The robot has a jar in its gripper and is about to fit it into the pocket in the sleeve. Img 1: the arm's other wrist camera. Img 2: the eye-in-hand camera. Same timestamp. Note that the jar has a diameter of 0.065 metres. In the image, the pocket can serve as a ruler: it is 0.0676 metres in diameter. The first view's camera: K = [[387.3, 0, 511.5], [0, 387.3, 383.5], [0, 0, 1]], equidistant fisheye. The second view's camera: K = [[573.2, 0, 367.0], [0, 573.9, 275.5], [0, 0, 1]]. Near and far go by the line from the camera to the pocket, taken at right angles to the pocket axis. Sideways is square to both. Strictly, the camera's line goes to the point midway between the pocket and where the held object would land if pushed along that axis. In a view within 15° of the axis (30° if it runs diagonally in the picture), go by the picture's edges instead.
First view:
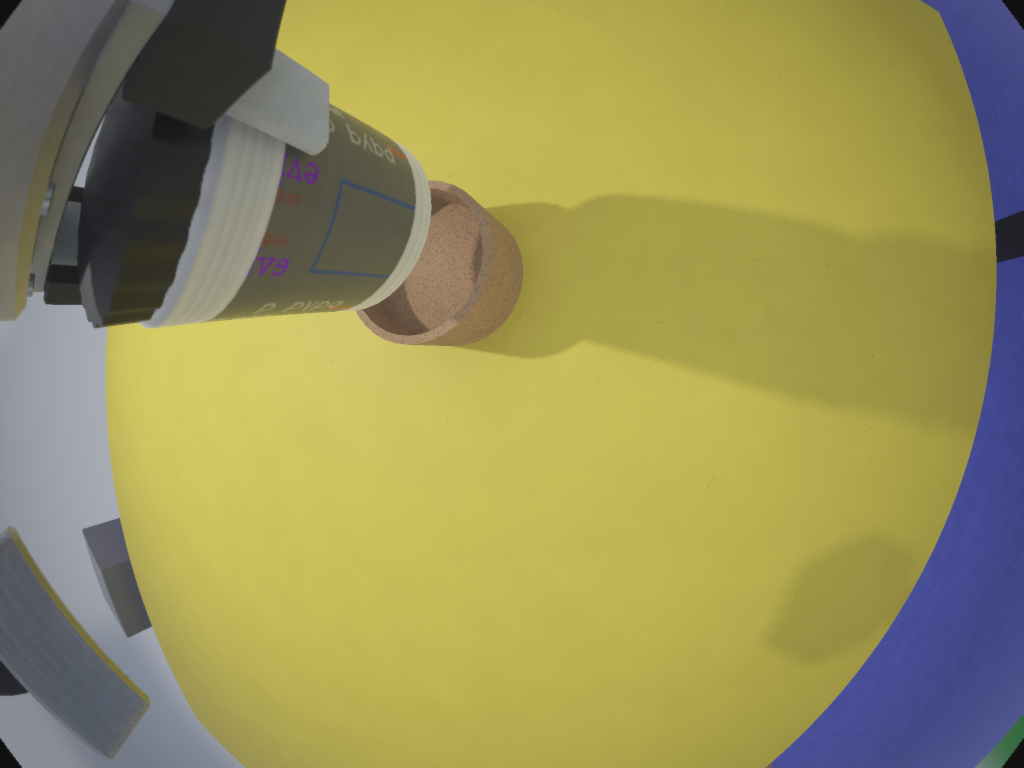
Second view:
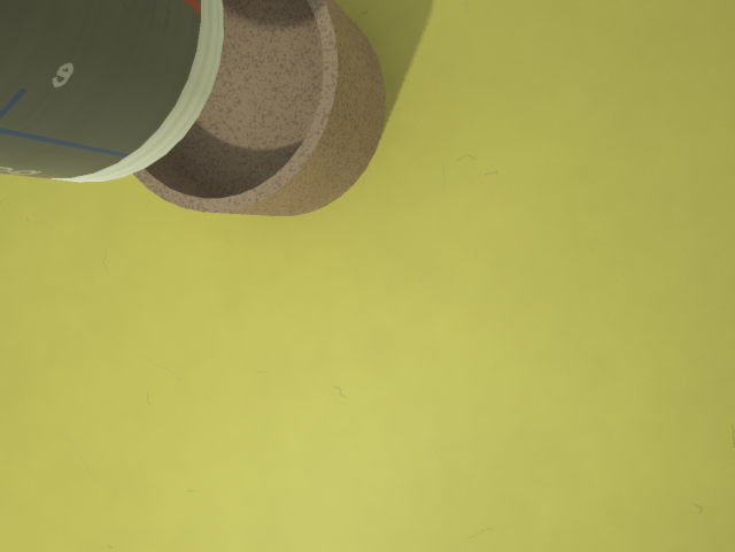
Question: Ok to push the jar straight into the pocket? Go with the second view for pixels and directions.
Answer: Not yet. Tilt the jar's rear end 2.3 degrees toward the bottom of the picture and 6.3 degrees away from the viewer, pivoting on its leading end. Shift the jar 2.6 mm toward the top of the picture and 6.3 mm toward the viewer. Then push it straight in.
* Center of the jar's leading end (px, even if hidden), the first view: (356, 222)
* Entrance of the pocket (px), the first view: (411, 259)
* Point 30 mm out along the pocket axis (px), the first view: (369, 243)
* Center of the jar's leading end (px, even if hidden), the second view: (90, 34)
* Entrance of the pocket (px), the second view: (210, 75)
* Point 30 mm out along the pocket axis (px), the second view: (136, 41)
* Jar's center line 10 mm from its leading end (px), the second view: (58, 18)
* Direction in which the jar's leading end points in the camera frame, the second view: [0.19, -0.08, 0.98]
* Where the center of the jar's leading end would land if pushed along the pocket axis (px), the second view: (189, 76)
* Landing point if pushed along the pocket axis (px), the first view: (409, 245)
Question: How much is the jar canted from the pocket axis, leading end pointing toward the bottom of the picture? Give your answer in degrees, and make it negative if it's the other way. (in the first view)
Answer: -5.4
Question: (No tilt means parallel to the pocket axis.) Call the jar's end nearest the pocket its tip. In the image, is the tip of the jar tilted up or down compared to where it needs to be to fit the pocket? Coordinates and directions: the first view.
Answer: up
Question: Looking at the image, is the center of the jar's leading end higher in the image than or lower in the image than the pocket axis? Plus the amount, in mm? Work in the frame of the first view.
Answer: Higher, 5.4 mm
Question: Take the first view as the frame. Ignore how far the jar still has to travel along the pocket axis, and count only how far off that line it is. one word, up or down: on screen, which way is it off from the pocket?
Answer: up
